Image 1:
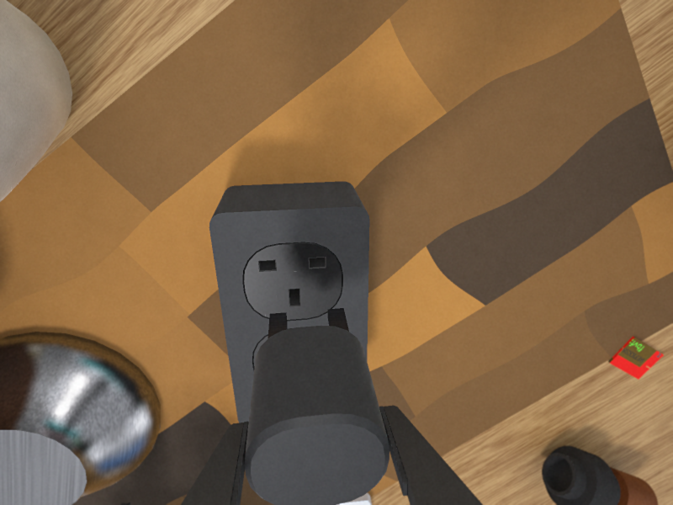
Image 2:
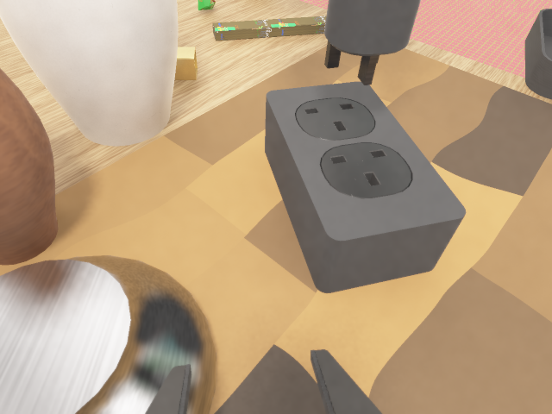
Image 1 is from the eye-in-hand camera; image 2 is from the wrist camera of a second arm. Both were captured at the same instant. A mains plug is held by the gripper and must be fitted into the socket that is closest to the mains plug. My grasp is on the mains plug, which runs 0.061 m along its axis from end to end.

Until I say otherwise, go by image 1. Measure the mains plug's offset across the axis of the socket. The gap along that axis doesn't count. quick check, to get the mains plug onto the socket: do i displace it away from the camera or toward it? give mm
toward the camera, 7.1 mm
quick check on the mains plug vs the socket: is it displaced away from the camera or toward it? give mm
away from the camera, 7.1 mm
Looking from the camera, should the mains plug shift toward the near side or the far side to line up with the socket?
Near side
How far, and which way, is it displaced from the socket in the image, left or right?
4.9 mm right
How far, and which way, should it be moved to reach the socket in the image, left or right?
4.9 mm left
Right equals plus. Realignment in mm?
-4.9 mm
